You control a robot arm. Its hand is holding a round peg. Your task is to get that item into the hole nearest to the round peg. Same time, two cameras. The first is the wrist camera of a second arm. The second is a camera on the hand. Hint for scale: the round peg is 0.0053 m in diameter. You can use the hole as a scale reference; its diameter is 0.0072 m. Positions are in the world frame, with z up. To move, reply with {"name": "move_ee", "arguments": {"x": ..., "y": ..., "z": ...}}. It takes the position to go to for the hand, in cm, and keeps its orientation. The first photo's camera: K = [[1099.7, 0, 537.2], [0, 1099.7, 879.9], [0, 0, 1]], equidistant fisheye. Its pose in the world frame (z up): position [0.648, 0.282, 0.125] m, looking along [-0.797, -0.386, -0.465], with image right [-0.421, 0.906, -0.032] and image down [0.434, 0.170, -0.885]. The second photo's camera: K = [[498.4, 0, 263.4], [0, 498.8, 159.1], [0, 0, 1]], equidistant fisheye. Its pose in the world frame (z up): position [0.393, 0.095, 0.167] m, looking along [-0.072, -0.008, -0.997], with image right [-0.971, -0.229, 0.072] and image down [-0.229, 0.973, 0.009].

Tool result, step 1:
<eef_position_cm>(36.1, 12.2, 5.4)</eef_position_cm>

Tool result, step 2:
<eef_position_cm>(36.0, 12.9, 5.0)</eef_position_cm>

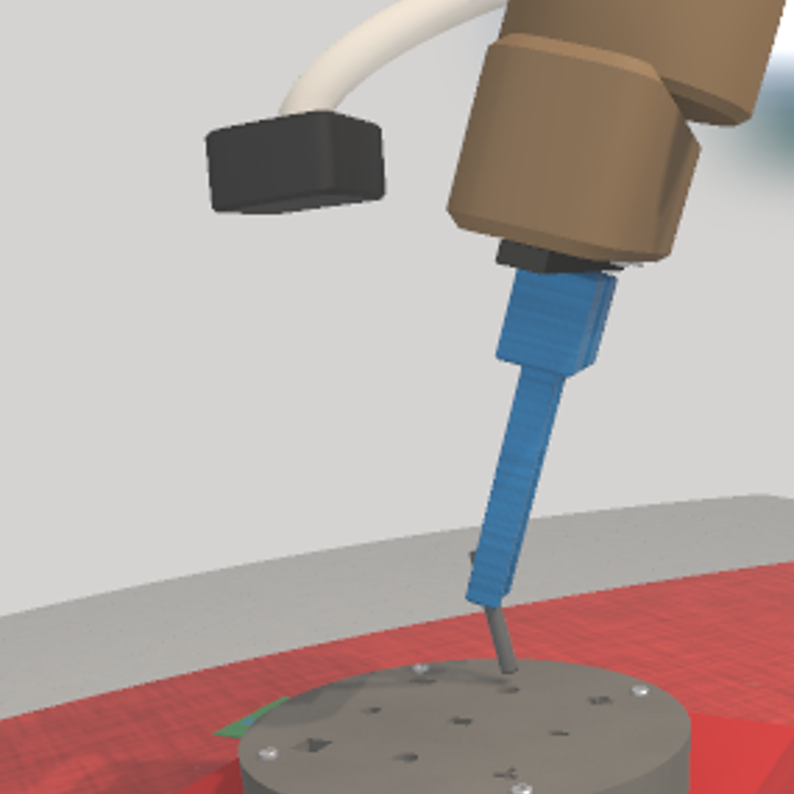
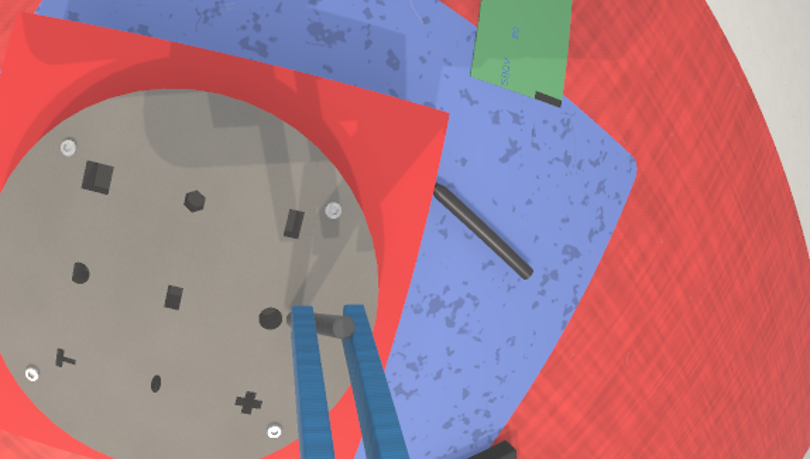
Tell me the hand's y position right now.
12.9 cm

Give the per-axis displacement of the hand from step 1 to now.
(-0.1, 0.7, -0.4)

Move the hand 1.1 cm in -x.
{"name": "move_ee", "arguments": {"x": 34.9, "y": 12.9, "z": 5.0}}
